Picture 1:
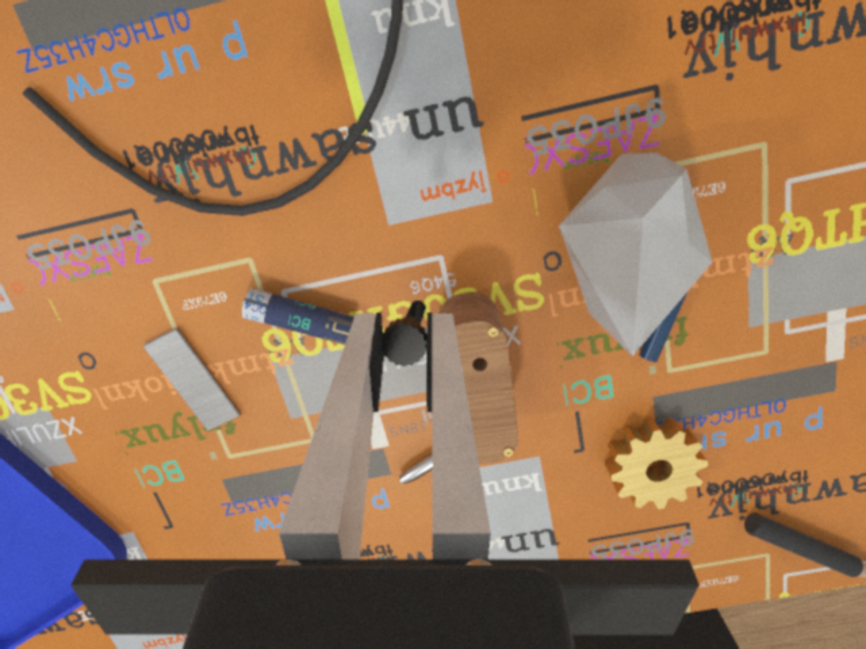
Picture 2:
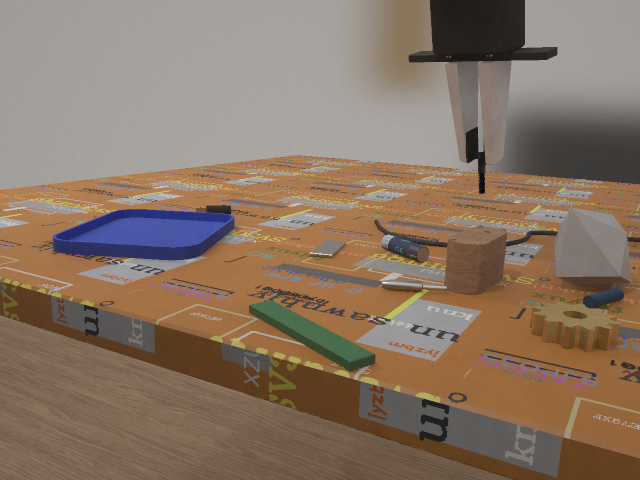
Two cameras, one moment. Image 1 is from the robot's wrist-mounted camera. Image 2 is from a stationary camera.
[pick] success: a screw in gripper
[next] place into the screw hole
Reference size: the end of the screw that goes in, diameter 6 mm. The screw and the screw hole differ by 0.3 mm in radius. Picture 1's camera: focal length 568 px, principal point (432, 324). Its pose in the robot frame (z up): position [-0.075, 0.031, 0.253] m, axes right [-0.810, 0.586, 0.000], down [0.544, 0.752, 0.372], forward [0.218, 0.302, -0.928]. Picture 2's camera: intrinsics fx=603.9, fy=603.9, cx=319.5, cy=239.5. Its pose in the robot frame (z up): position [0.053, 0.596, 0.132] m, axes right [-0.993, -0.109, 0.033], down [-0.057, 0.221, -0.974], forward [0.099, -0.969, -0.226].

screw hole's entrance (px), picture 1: (480, 364)
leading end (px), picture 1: (418, 307)
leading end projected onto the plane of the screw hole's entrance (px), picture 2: (479, 221)
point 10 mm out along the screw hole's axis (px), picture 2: (488, 219)

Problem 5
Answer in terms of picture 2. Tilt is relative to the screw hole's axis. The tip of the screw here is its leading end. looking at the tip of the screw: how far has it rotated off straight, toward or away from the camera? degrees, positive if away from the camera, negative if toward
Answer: -2.9°

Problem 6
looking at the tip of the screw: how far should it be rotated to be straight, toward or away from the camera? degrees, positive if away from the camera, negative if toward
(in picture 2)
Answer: +2.9°
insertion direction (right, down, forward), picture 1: [0.00, -0.37, 0.93]

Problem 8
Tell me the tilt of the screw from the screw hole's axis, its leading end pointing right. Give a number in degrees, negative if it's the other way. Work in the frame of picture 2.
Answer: 5.7
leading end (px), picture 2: (481, 193)

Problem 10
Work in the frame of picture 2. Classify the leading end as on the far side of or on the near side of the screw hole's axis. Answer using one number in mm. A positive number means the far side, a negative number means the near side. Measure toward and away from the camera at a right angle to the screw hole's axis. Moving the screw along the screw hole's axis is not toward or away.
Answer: 42.1
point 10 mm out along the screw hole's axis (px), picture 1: (481, 375)
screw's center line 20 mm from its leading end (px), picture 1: (410, 328)
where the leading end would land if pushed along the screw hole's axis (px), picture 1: (419, 286)
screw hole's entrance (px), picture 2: (487, 231)
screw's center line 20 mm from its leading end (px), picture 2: (481, 169)
